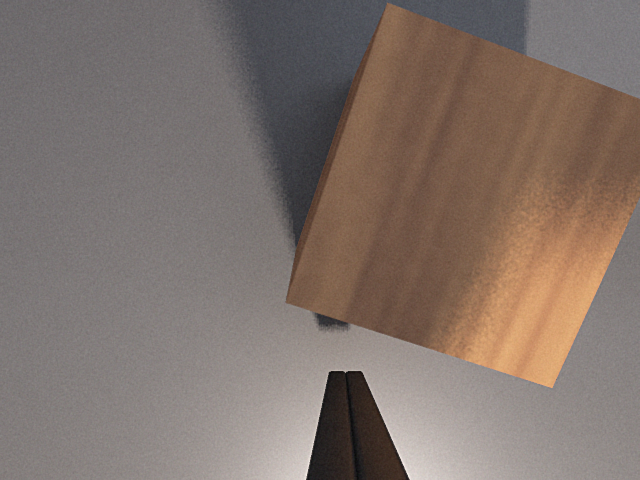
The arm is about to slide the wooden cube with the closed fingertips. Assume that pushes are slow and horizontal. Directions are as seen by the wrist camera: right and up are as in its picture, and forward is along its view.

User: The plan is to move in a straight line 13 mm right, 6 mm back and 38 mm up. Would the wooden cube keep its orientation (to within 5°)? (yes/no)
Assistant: yes
